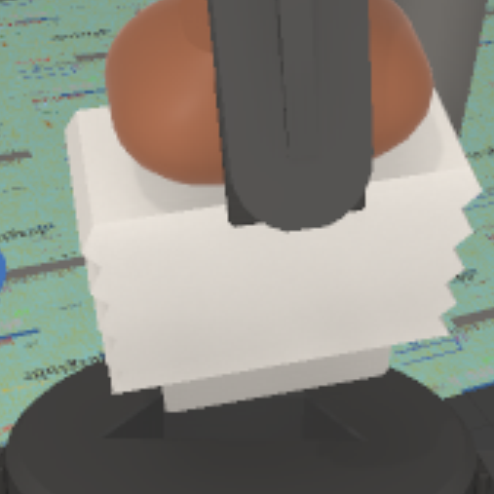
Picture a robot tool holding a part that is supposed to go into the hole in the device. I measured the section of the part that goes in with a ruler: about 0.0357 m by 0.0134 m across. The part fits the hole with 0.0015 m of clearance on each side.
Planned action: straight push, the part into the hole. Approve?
Not yet. Tilt the part's tail end 32° away from the camera, pivoting on its tip. Twist it 11° clockwise, as seen from its tail end. Move the part 6 mm left and 3 mm toward the camera. Then push it straight in.
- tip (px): (269, 361)
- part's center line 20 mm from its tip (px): (268, 283)
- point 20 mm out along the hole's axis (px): (234, 298)
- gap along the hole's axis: 8 mm
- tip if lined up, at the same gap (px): (233, 368)
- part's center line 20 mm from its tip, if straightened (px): (272, 243)
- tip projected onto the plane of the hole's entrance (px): (268, 406)
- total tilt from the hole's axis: 32°
